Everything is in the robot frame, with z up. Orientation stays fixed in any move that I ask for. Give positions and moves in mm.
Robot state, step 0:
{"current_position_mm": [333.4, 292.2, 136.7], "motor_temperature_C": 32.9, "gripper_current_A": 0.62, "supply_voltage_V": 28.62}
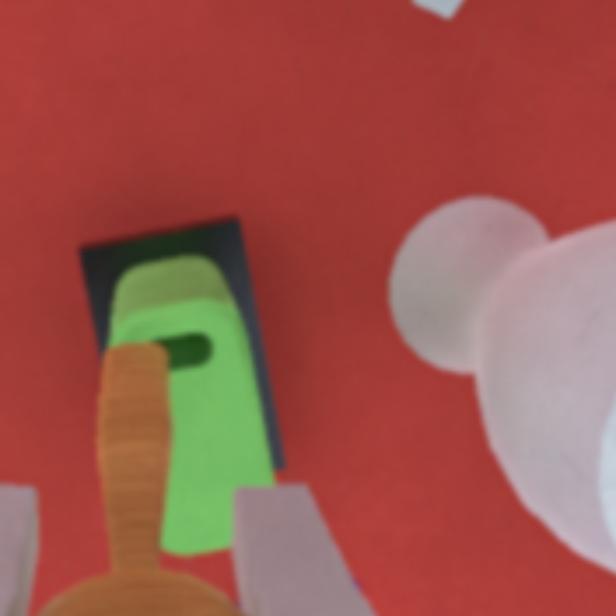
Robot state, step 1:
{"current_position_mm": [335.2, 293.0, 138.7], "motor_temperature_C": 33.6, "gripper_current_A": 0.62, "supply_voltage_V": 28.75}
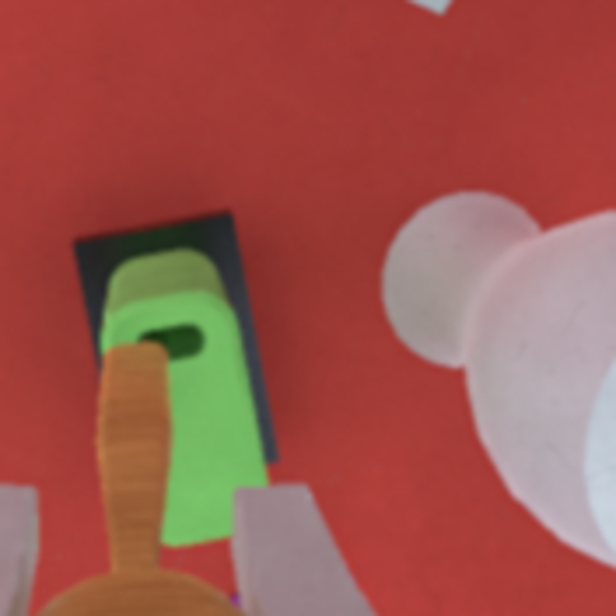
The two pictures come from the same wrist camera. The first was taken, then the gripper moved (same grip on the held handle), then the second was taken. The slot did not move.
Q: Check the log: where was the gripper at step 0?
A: [333.4, 292.2, 136.7]

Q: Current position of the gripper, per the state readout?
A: [335.2, 293.0, 138.7]

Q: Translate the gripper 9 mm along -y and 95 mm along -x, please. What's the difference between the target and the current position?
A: [-95.0, -9.0, 0.0]
